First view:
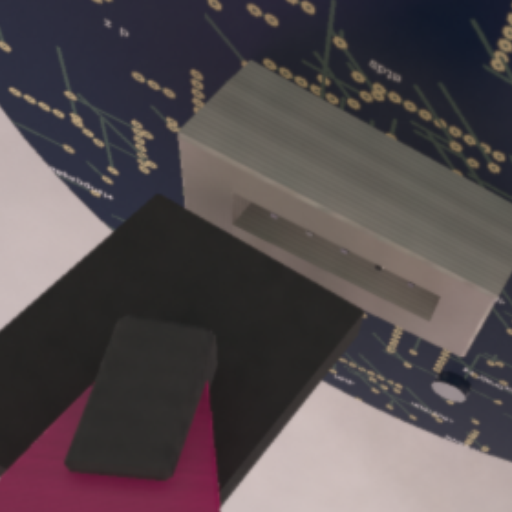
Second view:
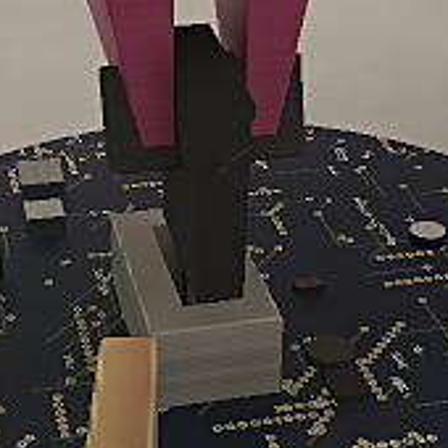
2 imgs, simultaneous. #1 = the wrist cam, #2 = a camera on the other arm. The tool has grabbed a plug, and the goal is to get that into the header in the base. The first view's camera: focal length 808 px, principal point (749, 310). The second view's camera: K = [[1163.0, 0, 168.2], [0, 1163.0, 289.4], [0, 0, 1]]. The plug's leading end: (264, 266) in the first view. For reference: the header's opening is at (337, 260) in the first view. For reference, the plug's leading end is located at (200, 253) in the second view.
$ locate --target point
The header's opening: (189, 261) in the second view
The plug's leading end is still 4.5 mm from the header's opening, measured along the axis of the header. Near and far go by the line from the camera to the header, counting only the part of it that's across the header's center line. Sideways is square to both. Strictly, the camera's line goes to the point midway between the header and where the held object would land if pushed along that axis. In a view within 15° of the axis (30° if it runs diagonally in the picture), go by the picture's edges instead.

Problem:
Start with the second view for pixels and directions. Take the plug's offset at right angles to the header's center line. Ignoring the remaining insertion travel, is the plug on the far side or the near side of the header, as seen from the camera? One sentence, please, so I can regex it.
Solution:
It is on the near side.

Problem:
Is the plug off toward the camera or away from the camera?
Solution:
toward the camera

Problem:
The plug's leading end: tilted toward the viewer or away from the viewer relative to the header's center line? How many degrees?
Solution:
Away, 4°

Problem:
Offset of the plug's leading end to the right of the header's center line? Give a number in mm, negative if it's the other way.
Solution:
1.6

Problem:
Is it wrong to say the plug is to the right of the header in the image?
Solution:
No
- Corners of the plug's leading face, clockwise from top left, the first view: (158, 191), (366, 309), (359, 333), (163, 222)
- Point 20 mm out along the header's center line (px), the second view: (188, 139)
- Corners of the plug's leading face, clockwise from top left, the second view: (161, 212), (204, 208), (243, 299), (195, 305)
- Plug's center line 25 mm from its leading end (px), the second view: (203, 96)
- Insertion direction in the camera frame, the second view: [0.02, 0.85, 0.52]
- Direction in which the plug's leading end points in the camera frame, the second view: [0.00, 0.81, 0.59]
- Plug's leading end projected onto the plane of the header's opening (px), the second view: (200, 280)
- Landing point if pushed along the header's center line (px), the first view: (287, 237)
